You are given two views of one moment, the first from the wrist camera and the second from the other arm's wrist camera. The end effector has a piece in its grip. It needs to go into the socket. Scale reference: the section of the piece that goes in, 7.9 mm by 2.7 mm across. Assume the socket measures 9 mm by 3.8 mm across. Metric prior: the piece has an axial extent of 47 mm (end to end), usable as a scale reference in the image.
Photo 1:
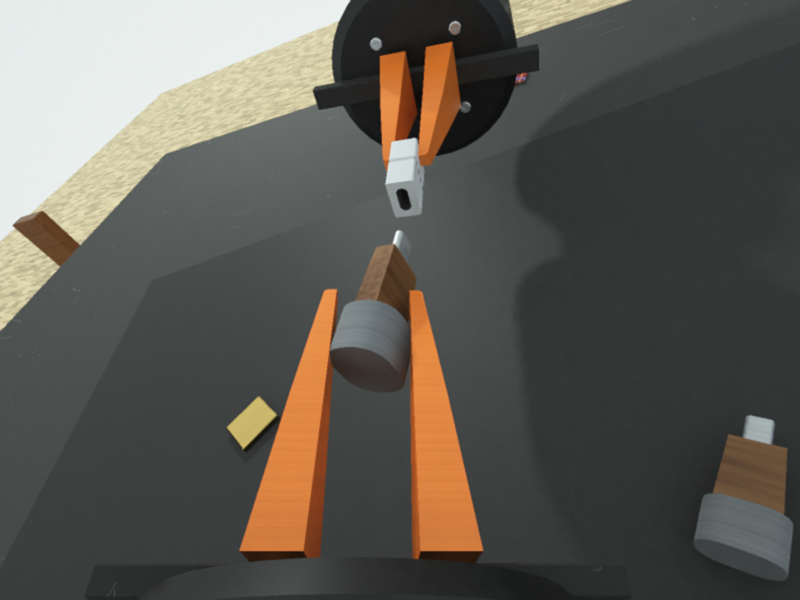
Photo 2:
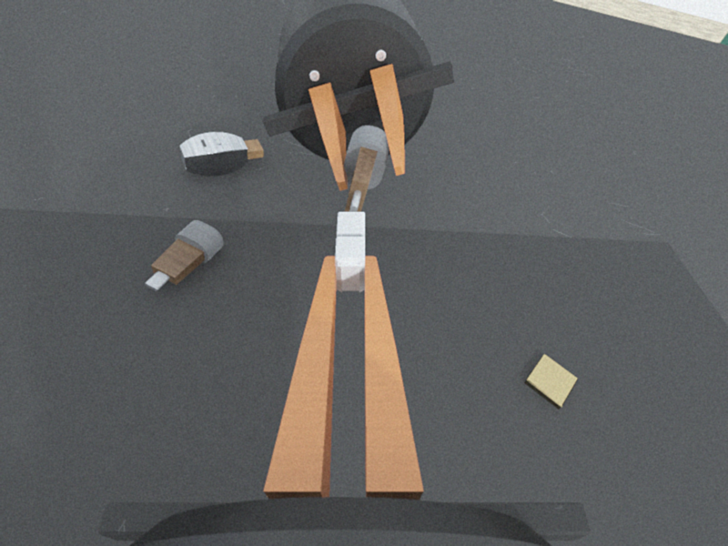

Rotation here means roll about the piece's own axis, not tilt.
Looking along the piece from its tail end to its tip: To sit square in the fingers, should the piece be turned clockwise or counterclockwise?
Clockwise
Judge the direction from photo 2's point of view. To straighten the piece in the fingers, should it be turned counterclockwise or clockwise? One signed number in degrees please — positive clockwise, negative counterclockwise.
-28.3
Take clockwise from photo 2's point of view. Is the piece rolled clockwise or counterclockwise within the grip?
Clockwise
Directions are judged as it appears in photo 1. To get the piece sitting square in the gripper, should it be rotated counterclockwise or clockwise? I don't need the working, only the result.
Clockwise
